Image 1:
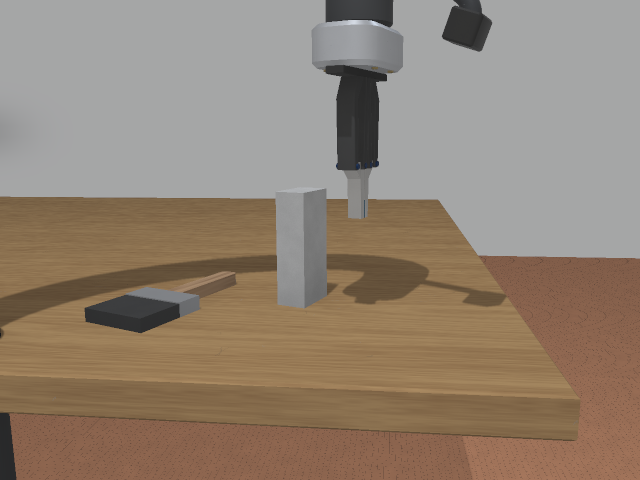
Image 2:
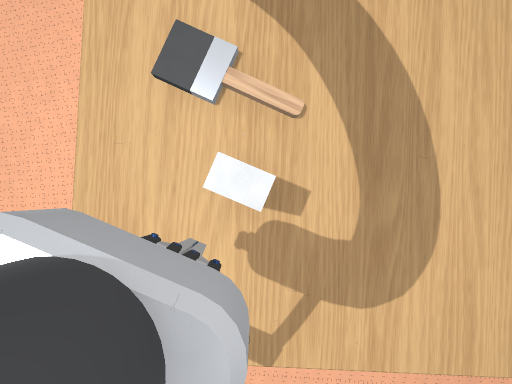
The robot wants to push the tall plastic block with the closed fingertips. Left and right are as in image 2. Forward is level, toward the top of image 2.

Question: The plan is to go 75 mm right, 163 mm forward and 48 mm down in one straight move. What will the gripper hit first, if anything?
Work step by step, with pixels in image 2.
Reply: Path of the gripper's tip: (195, 248) to (284, 68)
Height above the table: 83 mm to 35 mm
After 40 mm, a finger hits the tall plastic block at (211, 190).
Answer: The tall plastic block
